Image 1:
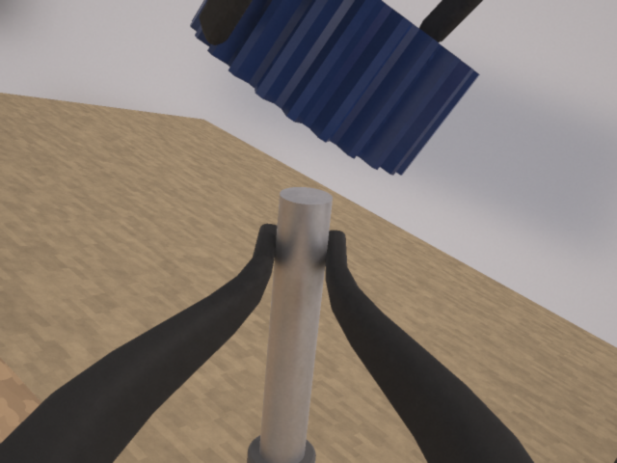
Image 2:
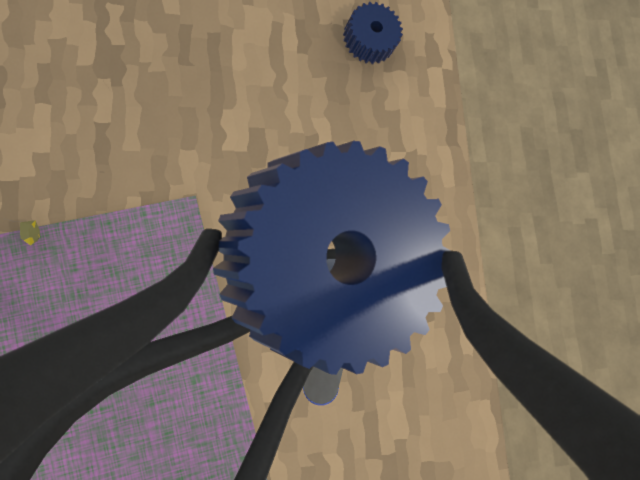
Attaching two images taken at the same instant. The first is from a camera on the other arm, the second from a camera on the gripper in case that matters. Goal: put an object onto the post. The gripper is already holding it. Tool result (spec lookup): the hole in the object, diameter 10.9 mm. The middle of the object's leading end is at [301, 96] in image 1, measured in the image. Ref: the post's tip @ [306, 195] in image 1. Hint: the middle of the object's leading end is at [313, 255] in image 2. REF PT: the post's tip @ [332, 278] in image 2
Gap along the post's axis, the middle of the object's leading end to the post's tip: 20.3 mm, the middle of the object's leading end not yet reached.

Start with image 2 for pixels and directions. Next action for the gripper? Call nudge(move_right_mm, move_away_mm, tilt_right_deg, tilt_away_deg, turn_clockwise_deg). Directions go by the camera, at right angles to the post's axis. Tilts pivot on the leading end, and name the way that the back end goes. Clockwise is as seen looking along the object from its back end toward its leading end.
nudge(4.9, 1.7, -22, 20, 0)
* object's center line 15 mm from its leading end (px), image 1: [350, 25]
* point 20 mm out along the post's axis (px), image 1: [315, 94]
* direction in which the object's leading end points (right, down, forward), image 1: [-0.57, 0.76, 0.31]
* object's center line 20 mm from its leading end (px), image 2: [349, 257]
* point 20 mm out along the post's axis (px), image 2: [335, 250]
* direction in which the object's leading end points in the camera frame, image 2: [-0.36, 0.00, 0.93]
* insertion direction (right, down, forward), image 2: [-0.02, 0.37, 0.93]
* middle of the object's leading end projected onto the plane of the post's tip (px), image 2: [312, 283]
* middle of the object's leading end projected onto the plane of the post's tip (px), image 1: [292, 201]
